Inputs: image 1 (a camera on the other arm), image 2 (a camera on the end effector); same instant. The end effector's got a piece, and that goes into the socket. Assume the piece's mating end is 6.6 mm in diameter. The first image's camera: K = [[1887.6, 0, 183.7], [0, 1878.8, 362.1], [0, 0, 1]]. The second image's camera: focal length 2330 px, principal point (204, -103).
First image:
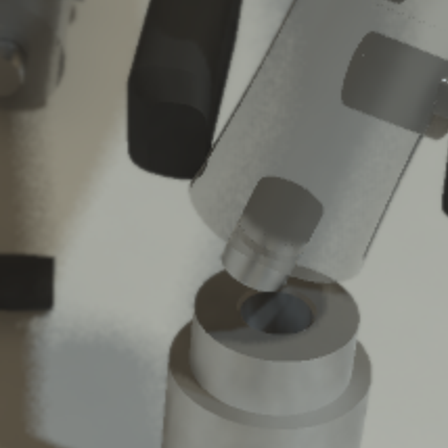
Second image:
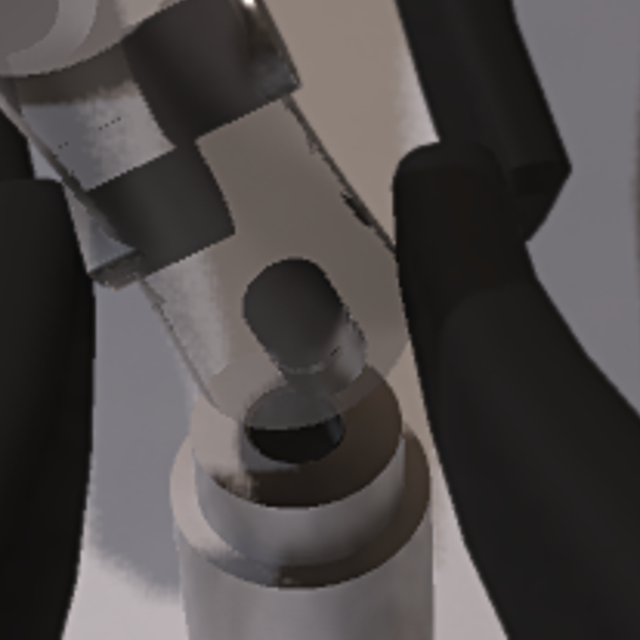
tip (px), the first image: (252, 271)
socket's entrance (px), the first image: (276, 309)
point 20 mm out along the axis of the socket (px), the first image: (298, 129)
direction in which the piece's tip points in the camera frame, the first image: [-0.39, 0.77, 0.51]
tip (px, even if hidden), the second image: (326, 359)
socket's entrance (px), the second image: (295, 423)
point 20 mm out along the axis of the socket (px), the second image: (280, 228)
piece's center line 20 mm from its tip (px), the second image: (225, 206)
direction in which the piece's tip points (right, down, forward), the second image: [0.37, 0.65, 0.66]
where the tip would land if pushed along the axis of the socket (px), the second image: (329, 406)
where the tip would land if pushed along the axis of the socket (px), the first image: (247, 314)
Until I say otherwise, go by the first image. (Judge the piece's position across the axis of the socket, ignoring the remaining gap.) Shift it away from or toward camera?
Away
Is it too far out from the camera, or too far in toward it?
Too far in toward the camera, 1.2 mm.
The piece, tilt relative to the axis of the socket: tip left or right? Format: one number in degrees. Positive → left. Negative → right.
19
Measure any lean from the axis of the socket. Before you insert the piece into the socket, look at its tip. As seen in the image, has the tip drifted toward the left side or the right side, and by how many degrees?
The left side, 19 degrees
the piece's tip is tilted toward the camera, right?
yes
